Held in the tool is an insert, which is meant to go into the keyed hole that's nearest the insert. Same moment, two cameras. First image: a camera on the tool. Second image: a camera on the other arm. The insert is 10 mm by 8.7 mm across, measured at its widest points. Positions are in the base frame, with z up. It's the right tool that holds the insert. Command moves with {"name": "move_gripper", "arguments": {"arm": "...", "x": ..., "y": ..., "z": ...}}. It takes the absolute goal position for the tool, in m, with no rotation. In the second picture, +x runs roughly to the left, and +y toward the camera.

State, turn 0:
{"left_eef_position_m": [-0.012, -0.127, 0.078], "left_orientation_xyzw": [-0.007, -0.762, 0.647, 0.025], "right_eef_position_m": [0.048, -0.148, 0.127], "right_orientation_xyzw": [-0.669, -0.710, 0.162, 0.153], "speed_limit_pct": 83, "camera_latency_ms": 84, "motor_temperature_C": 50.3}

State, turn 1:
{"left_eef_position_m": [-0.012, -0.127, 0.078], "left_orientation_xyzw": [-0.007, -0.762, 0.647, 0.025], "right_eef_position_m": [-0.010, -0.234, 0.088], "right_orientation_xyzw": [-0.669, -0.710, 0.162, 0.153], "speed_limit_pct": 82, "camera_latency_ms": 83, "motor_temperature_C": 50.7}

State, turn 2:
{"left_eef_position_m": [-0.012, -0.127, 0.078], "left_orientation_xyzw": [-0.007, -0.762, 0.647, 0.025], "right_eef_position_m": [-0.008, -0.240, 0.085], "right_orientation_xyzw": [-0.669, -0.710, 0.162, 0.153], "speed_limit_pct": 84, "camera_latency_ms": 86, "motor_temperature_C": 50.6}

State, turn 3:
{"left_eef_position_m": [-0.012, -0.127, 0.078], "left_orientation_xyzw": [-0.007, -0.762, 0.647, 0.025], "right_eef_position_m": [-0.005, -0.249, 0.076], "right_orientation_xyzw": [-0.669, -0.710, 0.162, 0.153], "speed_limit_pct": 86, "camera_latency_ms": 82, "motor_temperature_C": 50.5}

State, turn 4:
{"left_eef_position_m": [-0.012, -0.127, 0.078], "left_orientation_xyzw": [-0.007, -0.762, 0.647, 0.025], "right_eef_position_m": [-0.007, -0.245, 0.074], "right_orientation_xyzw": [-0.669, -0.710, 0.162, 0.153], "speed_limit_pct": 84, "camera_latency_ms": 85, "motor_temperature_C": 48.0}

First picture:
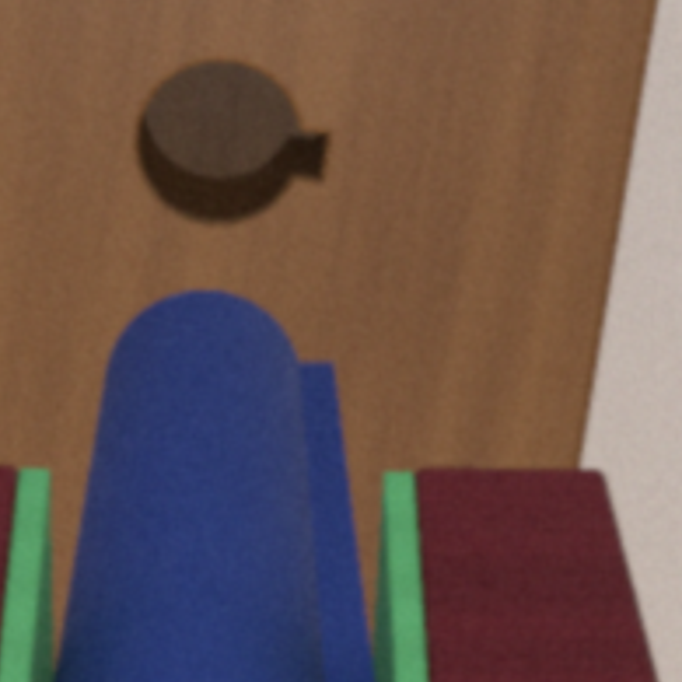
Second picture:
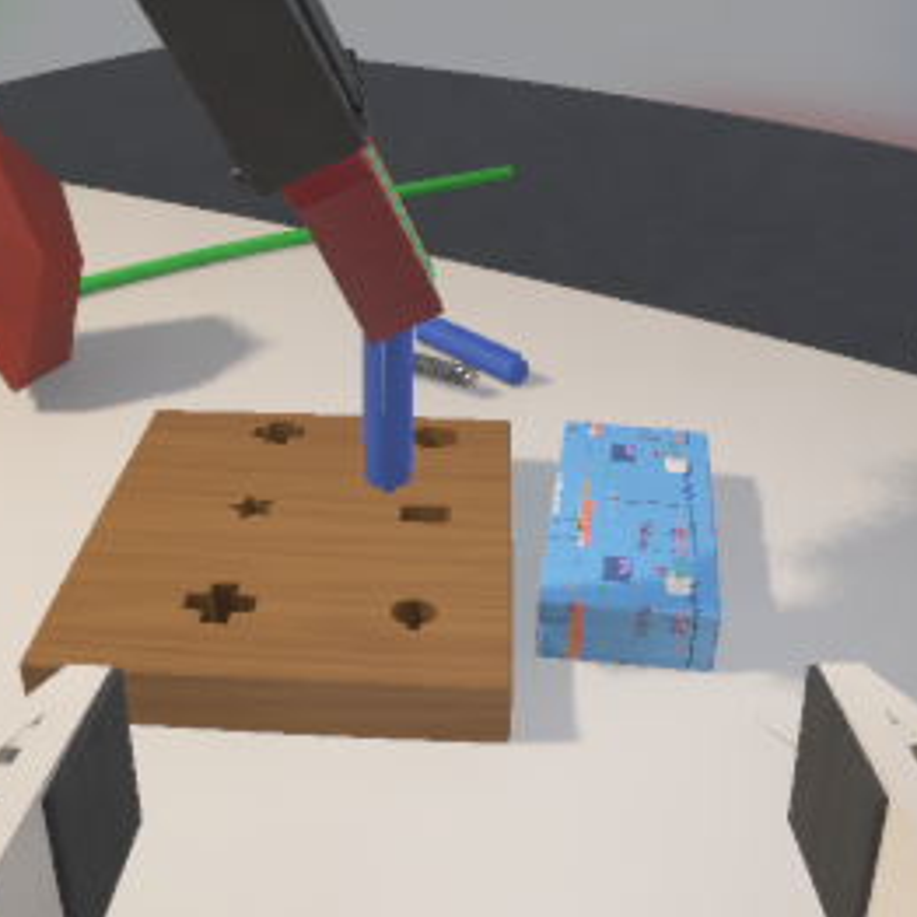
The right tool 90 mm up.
{"name": "move_gripper", "arguments": {"arm": "right", "x": -0.007, "y": -0.245, "z": 0.164}}
